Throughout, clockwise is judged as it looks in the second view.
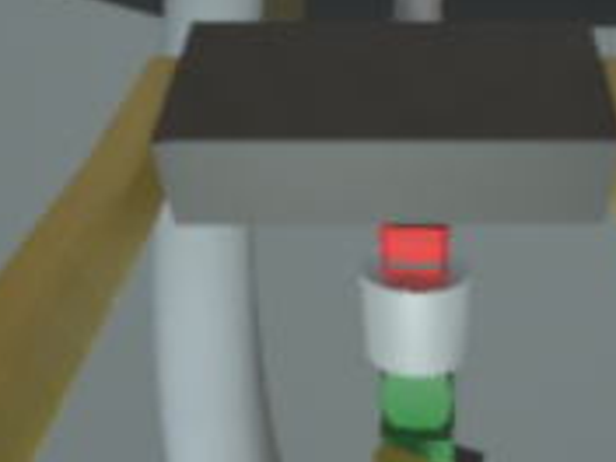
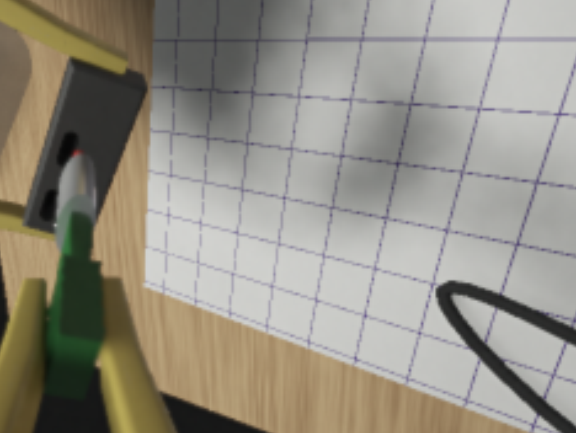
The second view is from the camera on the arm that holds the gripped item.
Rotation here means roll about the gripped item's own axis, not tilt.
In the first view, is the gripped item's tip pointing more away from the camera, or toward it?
Toward
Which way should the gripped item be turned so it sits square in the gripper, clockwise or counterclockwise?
Counterclockwise
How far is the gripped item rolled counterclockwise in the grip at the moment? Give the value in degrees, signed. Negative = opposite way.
-14
